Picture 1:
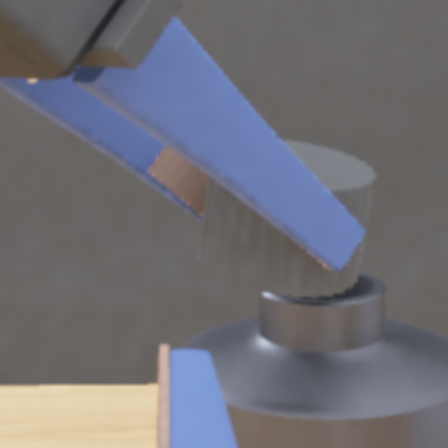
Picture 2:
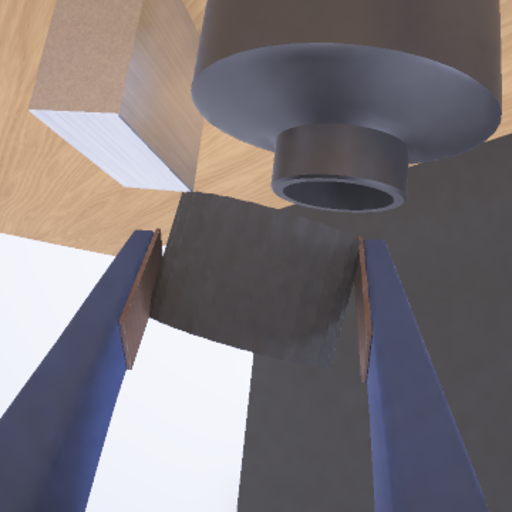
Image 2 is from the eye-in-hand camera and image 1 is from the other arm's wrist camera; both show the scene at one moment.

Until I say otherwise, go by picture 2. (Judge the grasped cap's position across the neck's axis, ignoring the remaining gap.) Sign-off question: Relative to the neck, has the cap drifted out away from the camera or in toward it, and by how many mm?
In toward the camera, 22.6 mm
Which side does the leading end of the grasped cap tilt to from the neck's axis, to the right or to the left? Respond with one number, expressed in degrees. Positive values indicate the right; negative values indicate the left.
9
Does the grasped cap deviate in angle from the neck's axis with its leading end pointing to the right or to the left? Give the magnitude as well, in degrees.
Right, 9°
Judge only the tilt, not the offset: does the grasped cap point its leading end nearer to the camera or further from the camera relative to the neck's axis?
Nearer
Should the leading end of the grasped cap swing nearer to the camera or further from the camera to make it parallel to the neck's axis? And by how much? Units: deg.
Further, 4°
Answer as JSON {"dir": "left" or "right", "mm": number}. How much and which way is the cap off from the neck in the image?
{"dir": "left", "mm": 14.3}
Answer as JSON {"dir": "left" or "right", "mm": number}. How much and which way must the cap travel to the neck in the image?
{"dir": "right", "mm": 14.3}
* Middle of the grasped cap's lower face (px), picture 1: (277,264)
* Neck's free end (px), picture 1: (321,284)
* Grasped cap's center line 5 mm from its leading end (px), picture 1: (280,245)
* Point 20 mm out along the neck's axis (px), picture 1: (321,211)
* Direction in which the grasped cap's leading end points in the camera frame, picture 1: [-0.10, 0.93, 0.35]
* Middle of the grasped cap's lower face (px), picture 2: (271,221)
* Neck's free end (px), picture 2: (338,196)
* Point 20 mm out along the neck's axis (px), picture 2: (330,277)
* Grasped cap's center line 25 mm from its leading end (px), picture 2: (239,336)
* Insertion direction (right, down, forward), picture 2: [0.10, -0.96, 0.28]
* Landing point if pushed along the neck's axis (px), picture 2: (278,164)
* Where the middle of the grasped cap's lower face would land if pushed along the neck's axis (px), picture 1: (277,312)
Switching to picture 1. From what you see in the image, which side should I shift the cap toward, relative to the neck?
The right
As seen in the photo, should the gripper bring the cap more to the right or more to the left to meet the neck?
It should bring it more to the right.
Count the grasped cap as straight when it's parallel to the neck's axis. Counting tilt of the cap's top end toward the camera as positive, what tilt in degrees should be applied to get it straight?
-6°
